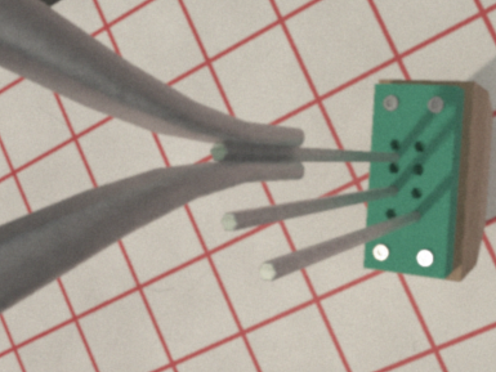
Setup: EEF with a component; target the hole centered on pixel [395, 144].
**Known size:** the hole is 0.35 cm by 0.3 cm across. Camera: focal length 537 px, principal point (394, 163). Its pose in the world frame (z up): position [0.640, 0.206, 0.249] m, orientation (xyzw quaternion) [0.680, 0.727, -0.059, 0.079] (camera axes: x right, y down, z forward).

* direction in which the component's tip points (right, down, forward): [0.32, 0.00, 0.95]
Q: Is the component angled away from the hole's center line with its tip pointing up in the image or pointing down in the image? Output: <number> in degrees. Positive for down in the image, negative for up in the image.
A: 1
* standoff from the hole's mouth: 0 mm
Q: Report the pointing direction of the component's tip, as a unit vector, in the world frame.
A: [0.01, 0.13, -0.99]
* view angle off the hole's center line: 19°
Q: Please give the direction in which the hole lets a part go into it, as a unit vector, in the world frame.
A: [0.00, 0.13, -0.99]
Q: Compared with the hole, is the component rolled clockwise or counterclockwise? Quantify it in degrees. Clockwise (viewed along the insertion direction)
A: Unclear from this view: probably between 3° clockwise and 26° counterclockwise. A closer look or another angle would help.
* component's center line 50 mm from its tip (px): (312, 154)
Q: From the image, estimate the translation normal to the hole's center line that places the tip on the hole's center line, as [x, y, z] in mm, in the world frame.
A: [-3.6, -0.1, 0.0]
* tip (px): (394, 157)
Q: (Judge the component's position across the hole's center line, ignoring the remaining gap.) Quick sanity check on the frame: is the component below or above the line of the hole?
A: Below
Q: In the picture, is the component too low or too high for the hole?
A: It's too low in the picture.
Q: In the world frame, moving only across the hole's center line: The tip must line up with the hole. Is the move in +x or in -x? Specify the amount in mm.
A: -x, 4 mm
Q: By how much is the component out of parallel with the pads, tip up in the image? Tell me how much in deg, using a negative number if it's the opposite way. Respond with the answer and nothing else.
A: 0
